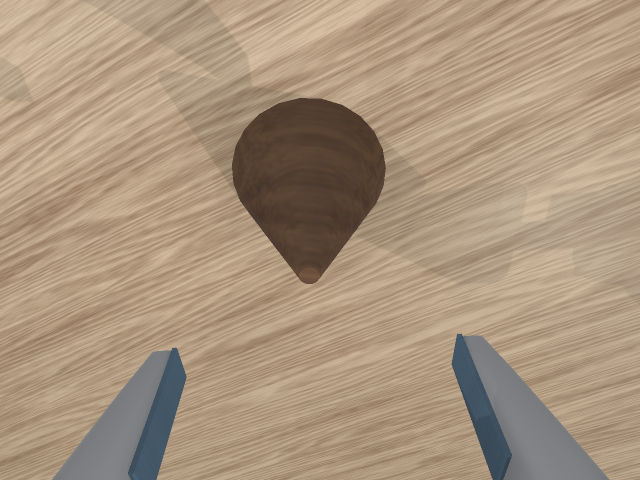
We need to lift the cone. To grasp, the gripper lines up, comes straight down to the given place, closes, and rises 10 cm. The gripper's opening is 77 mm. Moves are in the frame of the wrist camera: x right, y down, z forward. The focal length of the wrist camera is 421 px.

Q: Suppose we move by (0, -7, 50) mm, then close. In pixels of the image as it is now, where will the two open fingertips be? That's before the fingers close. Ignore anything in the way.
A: (224, 307) and (414, 298)

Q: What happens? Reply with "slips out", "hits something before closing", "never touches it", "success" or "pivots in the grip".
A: never touches it

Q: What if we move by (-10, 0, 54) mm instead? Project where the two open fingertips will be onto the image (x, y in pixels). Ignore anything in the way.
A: (201, 324) and (388, 315)

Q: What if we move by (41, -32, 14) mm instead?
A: (327, 247) and (570, 235)

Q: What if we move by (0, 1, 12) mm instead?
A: (195, 352) and (441, 340)

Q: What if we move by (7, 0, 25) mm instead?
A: (225, 341) and (450, 330)
